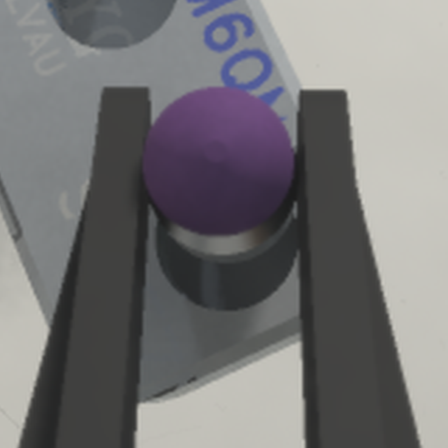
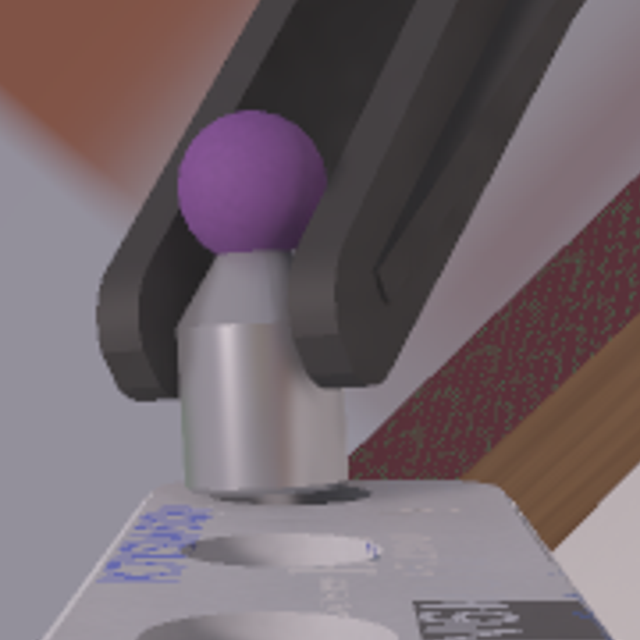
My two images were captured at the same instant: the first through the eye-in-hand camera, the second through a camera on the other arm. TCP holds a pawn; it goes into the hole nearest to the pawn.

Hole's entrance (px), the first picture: x=226, y=237
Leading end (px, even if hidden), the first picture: x=226, y=193
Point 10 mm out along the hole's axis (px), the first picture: x=215, y=225
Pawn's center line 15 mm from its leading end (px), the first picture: x=221, y=174
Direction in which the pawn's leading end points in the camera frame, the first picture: [0.03, 0.20, 0.98]
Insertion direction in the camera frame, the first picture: [0.09, 0.23, 0.97]
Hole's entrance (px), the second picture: x=289, y=493
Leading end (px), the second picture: x=266, y=489
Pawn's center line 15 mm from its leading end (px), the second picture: x=257, y=295
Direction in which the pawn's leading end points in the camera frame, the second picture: [0.04, 0.99, 0.12]
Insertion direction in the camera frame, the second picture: [0.00, 0.98, 0.18]
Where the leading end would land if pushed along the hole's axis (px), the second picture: x=266, y=499
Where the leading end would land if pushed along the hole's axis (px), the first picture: x=227, y=194

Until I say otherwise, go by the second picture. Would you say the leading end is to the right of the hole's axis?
No

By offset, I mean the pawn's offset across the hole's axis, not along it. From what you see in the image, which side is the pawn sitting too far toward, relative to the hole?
The left

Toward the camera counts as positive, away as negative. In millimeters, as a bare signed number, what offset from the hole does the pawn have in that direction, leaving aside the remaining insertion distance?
4

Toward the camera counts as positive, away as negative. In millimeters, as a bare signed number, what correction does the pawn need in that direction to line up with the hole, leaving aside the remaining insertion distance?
-4

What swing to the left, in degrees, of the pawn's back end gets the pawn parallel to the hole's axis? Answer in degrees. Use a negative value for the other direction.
-2

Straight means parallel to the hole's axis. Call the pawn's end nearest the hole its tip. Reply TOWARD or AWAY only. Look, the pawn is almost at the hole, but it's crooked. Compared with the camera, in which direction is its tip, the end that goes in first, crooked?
TOWARD

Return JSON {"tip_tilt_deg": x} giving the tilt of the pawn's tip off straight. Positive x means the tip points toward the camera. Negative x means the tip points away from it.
{"tip_tilt_deg": 3}
